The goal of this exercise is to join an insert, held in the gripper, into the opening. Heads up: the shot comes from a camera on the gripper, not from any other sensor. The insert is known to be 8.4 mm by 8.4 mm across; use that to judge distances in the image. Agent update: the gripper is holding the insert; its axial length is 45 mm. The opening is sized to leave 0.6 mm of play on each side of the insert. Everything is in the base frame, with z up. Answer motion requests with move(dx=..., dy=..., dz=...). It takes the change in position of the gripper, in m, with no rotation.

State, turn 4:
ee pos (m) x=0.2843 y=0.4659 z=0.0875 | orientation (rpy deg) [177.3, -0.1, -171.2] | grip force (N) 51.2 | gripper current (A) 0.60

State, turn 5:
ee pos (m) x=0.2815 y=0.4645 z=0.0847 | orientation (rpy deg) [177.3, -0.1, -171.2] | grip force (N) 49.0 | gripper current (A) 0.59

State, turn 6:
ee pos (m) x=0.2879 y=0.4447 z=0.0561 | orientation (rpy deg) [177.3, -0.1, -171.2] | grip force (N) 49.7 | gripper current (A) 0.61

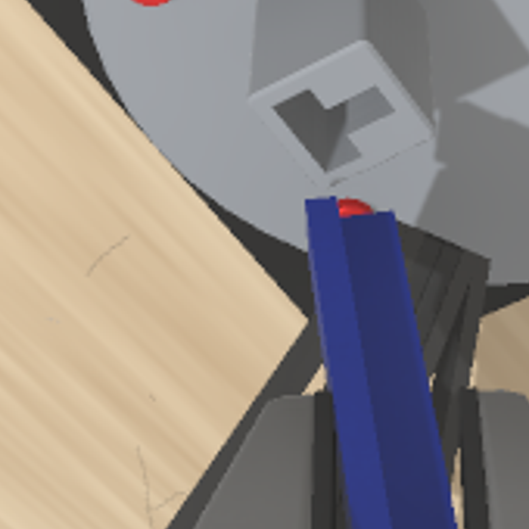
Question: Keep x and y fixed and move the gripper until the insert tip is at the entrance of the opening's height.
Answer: move(dx=0.0000, dy=0.0000, dz=-0.0032)
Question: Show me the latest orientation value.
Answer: [177.3, -0.1, -171.2]
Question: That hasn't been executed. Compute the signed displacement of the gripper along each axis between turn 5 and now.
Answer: x=0.0064 y=-0.0198 z=-0.0286
